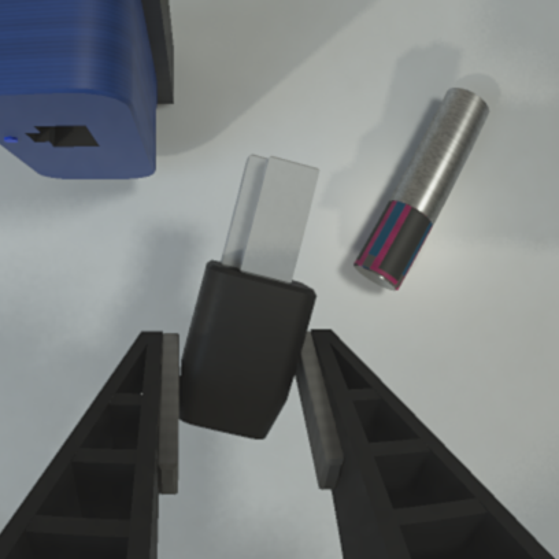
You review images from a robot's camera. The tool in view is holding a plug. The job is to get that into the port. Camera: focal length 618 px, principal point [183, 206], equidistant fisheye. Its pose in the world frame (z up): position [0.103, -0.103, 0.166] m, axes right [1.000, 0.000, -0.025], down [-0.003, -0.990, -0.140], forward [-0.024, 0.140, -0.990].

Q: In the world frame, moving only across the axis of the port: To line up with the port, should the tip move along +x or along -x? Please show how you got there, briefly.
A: Move right ≈ -30.2 mm, along [1.00, 0.00, -0.04]
Move to the far side ≈ 3.3 mm, along [-0.04, 0.00, -1.00]
x: -30.2 × 1.0 + 3.3 × -0.04 = -30.3 mm
So: -x
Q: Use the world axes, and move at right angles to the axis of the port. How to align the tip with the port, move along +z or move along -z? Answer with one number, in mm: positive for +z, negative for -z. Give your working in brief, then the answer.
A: Move right ≈ -30.2 mm, along [1.00, 0.00, -0.04]
Move to the far side ≈ 3.3 mm, along [-0.04, 0.00, -1.00]
z: -30.2 × -0.04 + 3.3 × -1.0 = -2.1 mm
So: -2.1
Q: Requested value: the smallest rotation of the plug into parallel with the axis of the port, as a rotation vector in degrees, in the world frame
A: [-7, 0, 15]
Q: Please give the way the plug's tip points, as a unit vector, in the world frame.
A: [0.25, 0.96, 0.11]
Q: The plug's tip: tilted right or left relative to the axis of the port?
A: Right
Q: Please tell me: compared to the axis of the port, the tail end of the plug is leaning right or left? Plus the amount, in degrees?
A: Left, 14 degrees
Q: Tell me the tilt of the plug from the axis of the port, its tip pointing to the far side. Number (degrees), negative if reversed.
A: -7
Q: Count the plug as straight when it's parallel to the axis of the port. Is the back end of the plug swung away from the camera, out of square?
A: Yes
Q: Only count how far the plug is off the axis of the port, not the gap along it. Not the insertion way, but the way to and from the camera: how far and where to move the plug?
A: 3.3 mm farther from the camera
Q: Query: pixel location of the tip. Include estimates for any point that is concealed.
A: [288, 165]
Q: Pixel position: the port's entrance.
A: [68, 136]
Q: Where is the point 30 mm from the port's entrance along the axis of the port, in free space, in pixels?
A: [64, 352]
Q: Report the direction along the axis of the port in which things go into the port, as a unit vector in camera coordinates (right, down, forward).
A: [0.00, -0.99, 0.14]
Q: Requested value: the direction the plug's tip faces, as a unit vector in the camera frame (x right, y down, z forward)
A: [0.25, -0.97, 0.02]
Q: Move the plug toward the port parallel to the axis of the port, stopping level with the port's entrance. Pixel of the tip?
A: [287, 131]
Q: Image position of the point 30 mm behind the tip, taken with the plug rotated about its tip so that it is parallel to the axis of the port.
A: [290, 391]
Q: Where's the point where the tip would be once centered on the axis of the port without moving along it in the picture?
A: [67, 170]
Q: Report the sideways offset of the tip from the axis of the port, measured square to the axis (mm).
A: 30.4 mm
